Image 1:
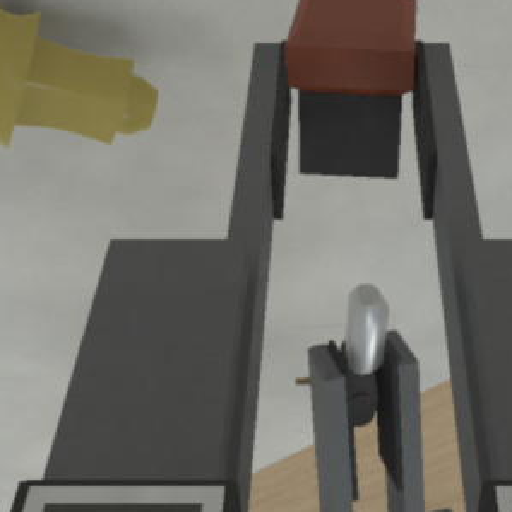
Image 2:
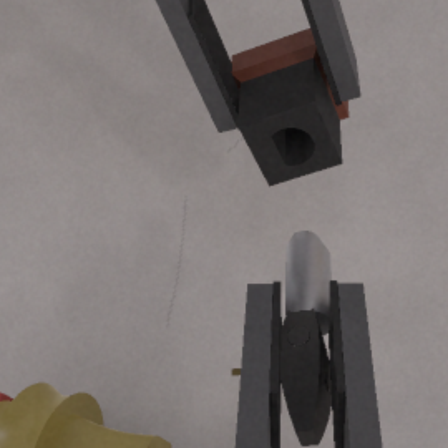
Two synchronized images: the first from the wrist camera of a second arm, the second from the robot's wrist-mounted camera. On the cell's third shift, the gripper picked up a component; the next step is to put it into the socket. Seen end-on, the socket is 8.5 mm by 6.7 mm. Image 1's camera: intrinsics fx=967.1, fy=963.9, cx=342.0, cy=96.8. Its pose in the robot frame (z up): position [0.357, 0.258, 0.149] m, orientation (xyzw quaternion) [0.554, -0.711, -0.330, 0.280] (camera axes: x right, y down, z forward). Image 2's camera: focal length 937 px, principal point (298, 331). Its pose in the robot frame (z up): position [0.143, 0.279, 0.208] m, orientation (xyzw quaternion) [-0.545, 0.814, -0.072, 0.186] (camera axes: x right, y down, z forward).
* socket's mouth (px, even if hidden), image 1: (352, 151)
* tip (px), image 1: (366, 294)
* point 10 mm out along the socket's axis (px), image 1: (351, 204)
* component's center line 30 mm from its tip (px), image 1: (355, 400)
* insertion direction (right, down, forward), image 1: [0.01, -0.87, -0.49]
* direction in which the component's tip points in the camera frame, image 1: [0.05, -0.78, -0.62]
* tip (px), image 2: (304, 240)
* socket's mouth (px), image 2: (291, 147)
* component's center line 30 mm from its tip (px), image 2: (306, 406)
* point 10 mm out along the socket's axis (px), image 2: (291, 182)
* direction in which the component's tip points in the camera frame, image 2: [-0.01, -0.85, 0.53]
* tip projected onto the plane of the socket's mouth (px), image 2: (303, 136)
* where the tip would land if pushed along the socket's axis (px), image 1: (370, 157)

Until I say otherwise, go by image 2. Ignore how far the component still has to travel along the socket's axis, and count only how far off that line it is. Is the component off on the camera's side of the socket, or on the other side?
the camera's side

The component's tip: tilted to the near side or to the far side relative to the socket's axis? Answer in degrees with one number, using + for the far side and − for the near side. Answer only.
-9

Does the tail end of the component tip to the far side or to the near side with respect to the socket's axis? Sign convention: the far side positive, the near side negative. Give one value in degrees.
9

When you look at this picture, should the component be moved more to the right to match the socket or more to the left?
left

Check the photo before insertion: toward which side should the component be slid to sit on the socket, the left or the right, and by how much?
The left, 2 mm

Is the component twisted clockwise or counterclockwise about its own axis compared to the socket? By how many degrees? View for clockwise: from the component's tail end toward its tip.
clockwise, 10°

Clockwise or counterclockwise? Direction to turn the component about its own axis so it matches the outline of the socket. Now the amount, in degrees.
counterclockwise, 10°
